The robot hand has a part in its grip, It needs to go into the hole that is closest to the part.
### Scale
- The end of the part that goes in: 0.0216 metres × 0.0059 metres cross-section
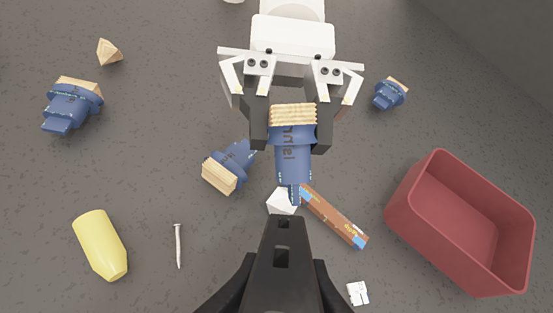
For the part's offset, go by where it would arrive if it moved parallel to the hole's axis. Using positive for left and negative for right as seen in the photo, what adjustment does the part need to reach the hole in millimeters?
+6 mm
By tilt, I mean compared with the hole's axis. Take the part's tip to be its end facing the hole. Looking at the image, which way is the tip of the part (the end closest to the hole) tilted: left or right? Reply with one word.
right
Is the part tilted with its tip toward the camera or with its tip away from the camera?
It's tilted 5.0° with its tip away from the camera.
